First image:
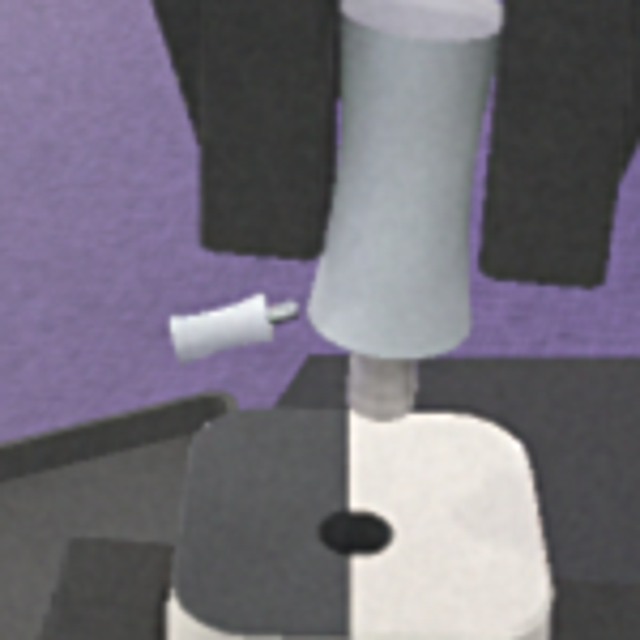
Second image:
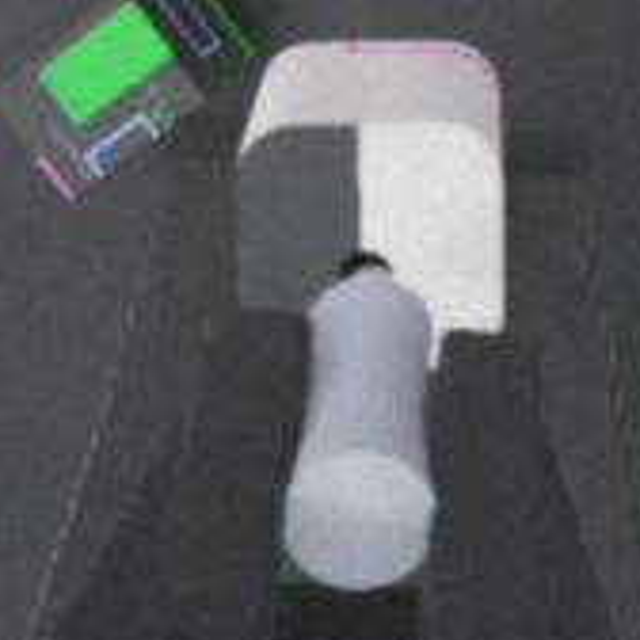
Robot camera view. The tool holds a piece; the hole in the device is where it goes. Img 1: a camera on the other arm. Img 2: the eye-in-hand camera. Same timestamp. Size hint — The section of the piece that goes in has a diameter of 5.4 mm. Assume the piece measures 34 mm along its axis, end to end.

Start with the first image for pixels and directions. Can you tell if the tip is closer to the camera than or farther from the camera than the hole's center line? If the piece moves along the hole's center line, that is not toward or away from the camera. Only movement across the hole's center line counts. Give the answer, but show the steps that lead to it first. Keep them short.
The first image: tip at [379, 403], hole at [356, 532]
The second image: tip at [372, 289], hole at [366, 275]
Let g be the gap along the axis, d the offset away from the first image's camera, and s the offset to the right in the first image
s ≈ 1.1 mm
In the first image it looks 9.8 mm out along the axis: 0.81 g + 0.59 d = 9.8
In the second image it looks 1.3 mm out along the axis: 0.52 g - 0.85 d - 0.06 s = 1.3
Solving: g = 9.2 mm, d = 4.0 mm
Answer: Farther
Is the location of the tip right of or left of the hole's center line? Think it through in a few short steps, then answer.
Tip at [379, 403], hole at [356, 532]
Gap along the axis ≈ 9.2 mm
Pushed straight in, it lands at [371, 502]
Its miss has a component of 13.5 px right
Scale that way ≈ 12.44 px/mm
Offset = 13.5 / 12.44 = 1.1 mm
Answer: Right
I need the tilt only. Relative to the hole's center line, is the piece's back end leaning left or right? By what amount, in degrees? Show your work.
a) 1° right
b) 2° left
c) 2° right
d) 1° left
Tip at [379, 403]
30 mm back along its center line: [419, 54]
If it were straight, that would be at [406, 53]
The difference has a component of 12.3 px right
At about 13.3 px/mm, that's 12.3 / 13.3 = 0.9 mm
Its back end leans asin(0.9 / 30) = 2° that way, so its tip points left
Answer: c
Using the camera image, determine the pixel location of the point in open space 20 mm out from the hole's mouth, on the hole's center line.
[373, 307]
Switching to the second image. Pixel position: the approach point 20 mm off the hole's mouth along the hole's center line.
[352, 389]
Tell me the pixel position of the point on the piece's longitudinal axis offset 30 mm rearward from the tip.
[361, 489]
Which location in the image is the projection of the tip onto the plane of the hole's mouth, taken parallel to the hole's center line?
[377, 242]
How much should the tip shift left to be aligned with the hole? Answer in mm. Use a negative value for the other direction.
0.8
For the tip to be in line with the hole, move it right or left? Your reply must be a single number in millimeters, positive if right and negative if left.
-0.8
